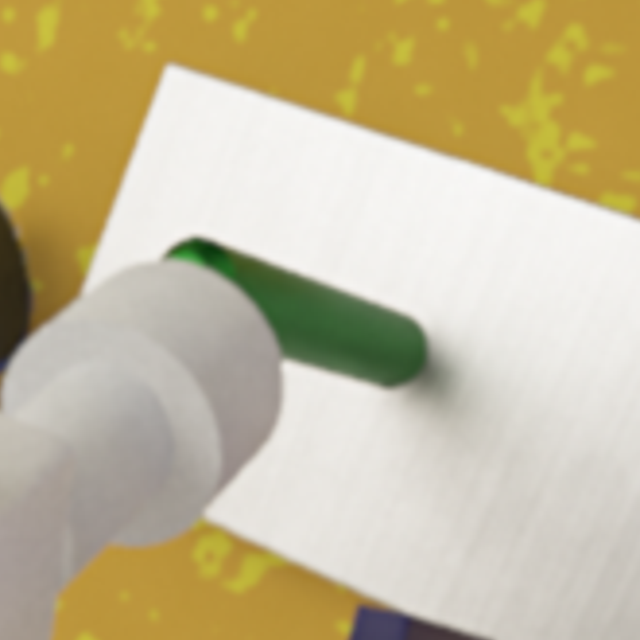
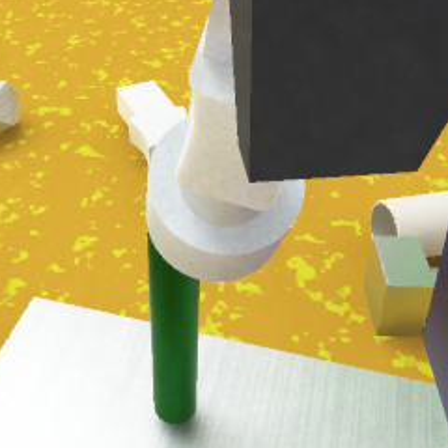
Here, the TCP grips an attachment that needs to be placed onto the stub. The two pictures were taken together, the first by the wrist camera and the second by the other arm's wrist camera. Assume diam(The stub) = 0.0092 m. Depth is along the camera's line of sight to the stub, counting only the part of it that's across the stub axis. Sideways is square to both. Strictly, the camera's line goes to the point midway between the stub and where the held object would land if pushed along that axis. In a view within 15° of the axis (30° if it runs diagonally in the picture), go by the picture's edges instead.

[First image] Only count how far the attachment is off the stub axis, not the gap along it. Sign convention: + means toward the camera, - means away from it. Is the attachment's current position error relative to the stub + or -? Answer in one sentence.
The error is +.

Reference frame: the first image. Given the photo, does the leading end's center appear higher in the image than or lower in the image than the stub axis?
lower

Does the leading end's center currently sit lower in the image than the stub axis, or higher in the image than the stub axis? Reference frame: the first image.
lower

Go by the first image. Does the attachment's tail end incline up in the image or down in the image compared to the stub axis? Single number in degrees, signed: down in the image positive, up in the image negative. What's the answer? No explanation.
28.7
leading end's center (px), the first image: (178, 370)
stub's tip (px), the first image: (181, 280)
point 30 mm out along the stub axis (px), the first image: (5, 221)
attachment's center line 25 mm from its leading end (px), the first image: (43, 496)
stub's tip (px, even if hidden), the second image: (173, 223)
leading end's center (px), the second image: (215, 214)
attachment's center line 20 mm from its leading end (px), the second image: (233, 158)
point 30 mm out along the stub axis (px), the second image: (172, 62)
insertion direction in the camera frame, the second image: [-0.01, 0.81, 0.59]
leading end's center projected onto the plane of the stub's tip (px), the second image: (213, 261)
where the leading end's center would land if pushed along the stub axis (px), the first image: (227, 382)

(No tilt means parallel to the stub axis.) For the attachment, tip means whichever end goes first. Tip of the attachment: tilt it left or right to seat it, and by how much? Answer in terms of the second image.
Right by 4.2°
